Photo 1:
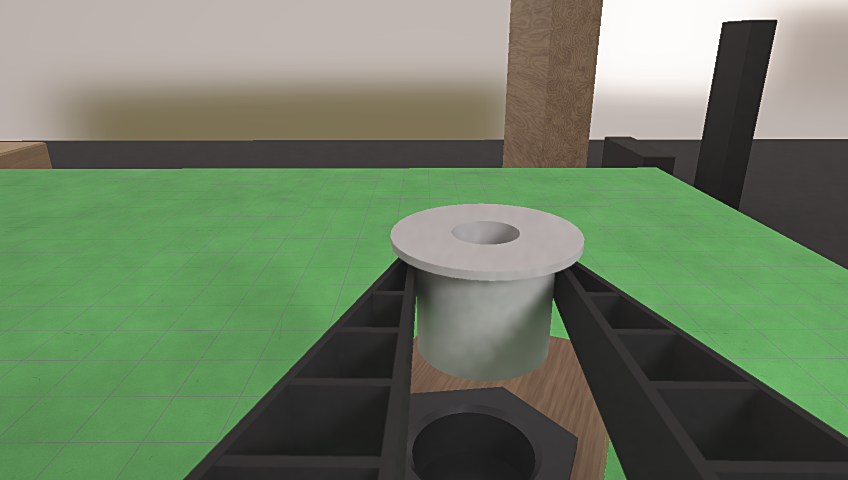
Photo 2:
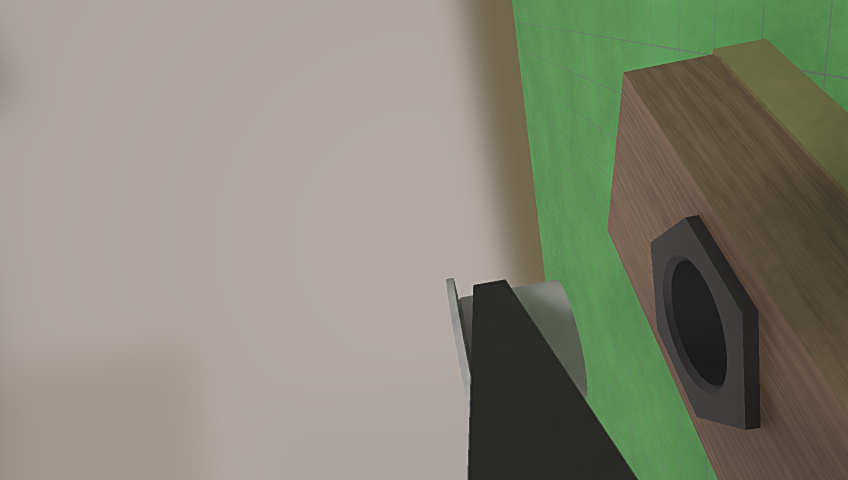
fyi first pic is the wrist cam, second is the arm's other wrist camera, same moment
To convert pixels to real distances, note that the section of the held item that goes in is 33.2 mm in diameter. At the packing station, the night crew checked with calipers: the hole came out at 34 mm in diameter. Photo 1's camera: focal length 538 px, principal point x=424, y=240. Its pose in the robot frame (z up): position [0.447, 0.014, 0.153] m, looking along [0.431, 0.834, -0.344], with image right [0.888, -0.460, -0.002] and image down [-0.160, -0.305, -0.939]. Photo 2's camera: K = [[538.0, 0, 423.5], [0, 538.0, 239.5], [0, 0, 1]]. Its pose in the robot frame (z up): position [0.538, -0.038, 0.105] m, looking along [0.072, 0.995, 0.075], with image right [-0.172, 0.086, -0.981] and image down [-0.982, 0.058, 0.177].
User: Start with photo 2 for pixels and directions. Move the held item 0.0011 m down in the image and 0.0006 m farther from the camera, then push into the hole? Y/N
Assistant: Yes. It's already straight, so go ahead.

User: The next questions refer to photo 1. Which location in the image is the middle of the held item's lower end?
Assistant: x=482, y=342

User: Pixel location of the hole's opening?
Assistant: x=473, y=446

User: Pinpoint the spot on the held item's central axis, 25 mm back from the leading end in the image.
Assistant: x=485, y=251

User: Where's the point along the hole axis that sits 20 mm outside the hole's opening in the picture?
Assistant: x=475, y=385

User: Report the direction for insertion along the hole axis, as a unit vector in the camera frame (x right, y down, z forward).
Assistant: [0.00, 0.94, 0.34]

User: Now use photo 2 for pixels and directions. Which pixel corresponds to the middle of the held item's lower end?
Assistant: x=568, y=338

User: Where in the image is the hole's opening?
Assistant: x=691, y=322

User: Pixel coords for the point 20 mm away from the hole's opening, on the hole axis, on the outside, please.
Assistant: x=617, y=335

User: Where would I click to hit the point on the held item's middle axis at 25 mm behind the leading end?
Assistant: x=479, y=355

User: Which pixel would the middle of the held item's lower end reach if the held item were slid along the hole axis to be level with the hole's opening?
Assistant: x=690, y=318

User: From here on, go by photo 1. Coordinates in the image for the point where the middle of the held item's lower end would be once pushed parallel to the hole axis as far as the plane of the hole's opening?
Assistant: x=477, y=446

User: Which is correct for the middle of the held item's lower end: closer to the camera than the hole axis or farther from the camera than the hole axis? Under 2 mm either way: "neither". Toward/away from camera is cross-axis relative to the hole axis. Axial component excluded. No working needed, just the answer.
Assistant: neither
